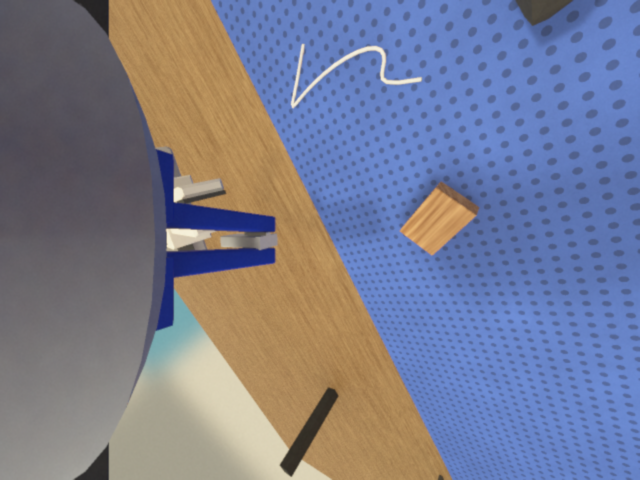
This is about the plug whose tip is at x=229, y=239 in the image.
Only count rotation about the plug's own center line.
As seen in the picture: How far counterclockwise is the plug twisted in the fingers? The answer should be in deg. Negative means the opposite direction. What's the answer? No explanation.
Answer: 7

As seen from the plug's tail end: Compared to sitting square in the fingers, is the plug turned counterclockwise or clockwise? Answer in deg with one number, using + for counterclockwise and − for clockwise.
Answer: 7
